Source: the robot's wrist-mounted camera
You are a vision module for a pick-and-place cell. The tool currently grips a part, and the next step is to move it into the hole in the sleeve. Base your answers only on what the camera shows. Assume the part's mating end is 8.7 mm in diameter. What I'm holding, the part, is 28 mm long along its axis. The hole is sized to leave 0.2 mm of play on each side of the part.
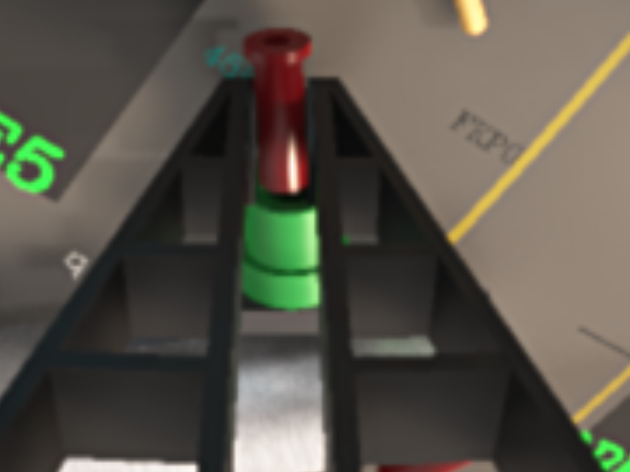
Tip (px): (283, 180)
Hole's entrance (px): (291, 186)
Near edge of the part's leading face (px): (283, 192)
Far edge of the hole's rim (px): (290, 172)
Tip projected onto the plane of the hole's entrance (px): (283, 185)

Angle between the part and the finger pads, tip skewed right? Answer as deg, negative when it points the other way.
3
